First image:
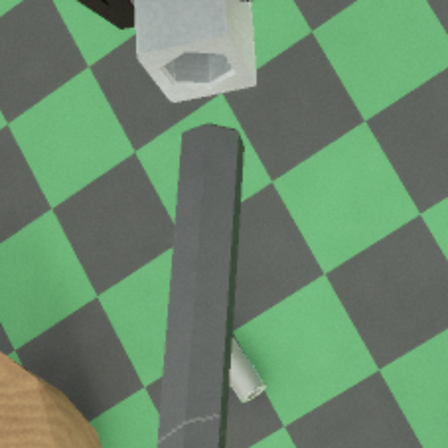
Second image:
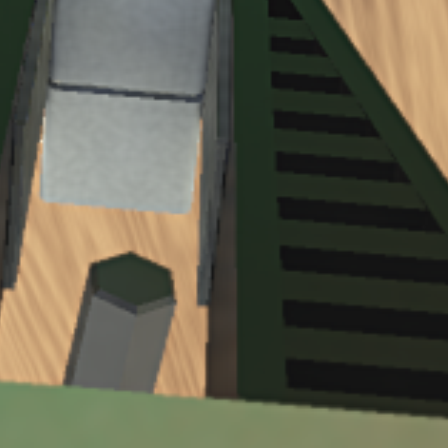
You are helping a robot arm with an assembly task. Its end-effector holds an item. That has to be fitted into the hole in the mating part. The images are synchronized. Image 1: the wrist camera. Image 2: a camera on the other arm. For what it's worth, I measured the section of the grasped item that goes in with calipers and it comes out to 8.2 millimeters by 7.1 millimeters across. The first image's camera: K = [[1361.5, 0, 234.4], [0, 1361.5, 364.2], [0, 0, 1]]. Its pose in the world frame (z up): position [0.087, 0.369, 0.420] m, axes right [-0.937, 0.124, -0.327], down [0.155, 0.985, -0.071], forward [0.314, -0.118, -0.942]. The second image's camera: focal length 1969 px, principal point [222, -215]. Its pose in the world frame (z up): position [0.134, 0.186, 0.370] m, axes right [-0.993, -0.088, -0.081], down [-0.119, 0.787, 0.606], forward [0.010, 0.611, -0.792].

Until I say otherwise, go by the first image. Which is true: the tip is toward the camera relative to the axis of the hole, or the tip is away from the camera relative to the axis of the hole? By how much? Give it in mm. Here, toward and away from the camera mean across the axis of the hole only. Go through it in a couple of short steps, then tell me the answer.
The first image: tip at [213, 136], hole at [198, 70]
The second image: tip at [134, 278], hole at [119, 155]
Let g be the gap along the axis, d the offset away from the first image's camera, and s the offset to the right in the first image
s ≈ 1.4 mm
In the first image it looks 8.0 mm out along the axis: 0.87 g + 0.49 d = 8.0
In the second image it looks 10.0 mm out along the axis: 0.79 g - 0.58 d - 0.18 s = 10.0
Solving: g = 10.8 mm, d = -2.9 mm
So: toward, 2.9 mm
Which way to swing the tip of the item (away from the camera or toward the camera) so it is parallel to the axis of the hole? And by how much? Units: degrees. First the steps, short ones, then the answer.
Tip at [213, 136]
30 mm back along its center line: [197, 366]
If it were straight, that would be at [227, 367]
The difference has a component of 0.8 px toward the camera
At about 2.52 px/mm, that's 0.8 / 2.52 = 0.3 mm
Its back end leans asin(0.3 / 30) = 1° that way, so its tip points away from the camera
So: toward, 1°
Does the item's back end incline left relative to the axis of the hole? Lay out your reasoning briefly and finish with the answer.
Tip at [213, 136]
30 mm back along its center line: [197, 366]
If it were straight, that would be at [227, 367]
The difference has a component of 30.1 px left
At about 8.53 px/mm, that's 30.1 / 8.53 = 3.5 mm
Its back end leans asin(3.5 / 30) = 7° that way, so its tip points right
So: yes
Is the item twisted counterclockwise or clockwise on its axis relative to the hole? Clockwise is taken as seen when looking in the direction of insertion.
clockwise
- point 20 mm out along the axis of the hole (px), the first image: [206, 214]
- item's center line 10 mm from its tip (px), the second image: [111, 370]
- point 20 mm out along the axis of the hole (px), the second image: [101, 340]
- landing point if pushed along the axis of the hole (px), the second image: [144, 175]
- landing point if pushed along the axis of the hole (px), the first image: [209, 58]
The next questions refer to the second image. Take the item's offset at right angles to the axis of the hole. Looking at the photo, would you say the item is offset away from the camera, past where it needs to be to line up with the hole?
No
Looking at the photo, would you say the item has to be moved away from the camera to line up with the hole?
Yes
